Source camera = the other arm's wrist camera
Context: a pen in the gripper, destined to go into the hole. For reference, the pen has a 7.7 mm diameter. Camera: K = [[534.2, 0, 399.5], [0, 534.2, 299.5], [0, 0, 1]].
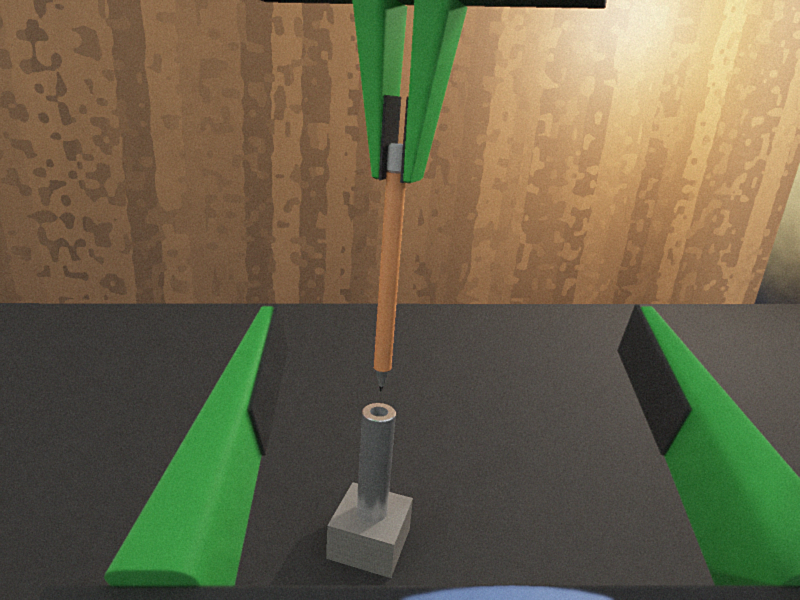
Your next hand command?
It's lined up and straight, so slide it straight in.

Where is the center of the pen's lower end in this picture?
(380, 391)

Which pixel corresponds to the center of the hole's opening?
(379, 411)

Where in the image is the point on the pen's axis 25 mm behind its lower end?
(384, 340)

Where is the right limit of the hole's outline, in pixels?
(388, 412)

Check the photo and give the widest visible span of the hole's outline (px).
19

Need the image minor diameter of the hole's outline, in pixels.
10

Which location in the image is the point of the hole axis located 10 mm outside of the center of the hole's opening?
(380, 392)

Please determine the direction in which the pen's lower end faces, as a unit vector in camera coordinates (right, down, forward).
[-0.08, 0.94, 0.34]

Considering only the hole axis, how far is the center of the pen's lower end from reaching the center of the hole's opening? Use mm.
10.4 mm

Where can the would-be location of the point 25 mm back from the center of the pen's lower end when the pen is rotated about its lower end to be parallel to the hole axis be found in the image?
(384, 340)

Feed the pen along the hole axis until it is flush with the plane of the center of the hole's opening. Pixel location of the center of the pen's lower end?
(379, 411)
